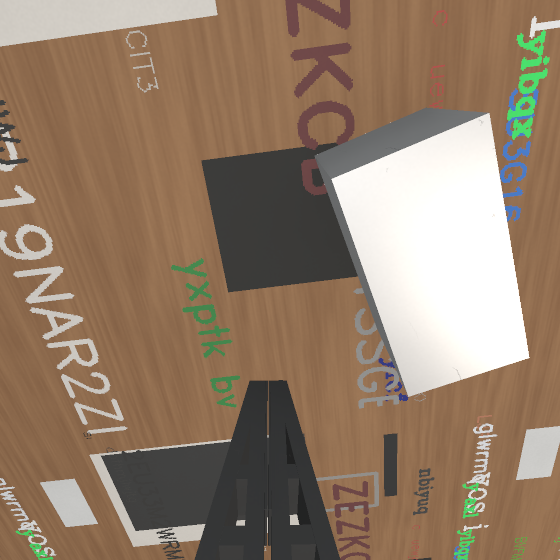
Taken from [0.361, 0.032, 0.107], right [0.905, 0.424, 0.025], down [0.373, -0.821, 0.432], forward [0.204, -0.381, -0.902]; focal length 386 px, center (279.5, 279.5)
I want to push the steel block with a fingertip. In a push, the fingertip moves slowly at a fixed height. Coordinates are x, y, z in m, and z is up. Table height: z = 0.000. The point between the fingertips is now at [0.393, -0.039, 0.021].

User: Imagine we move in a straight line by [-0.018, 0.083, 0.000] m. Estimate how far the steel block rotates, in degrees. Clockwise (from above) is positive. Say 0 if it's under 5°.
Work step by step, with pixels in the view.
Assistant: The push goes from [268, 396] to [358, 69].
In the view, it goes mostly up.
The center of mass is at [417, 252]. Projected to the push's height, it's at [424, 260].
The push's line passes left of the center of mass.
Pushing up, left of the center of mass, turns it clockwise.
Answer: 18

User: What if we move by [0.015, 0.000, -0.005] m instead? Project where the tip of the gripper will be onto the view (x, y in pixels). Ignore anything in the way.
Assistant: [312, 399]

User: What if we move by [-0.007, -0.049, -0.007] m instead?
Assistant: [192, 476]
